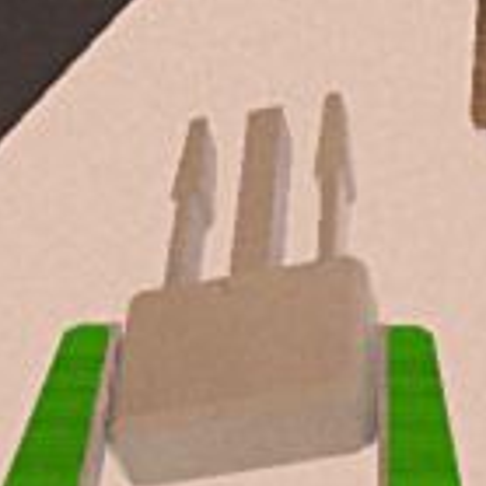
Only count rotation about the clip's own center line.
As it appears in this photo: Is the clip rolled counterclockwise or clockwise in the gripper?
Counterclockwise
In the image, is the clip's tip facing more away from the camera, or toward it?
Away
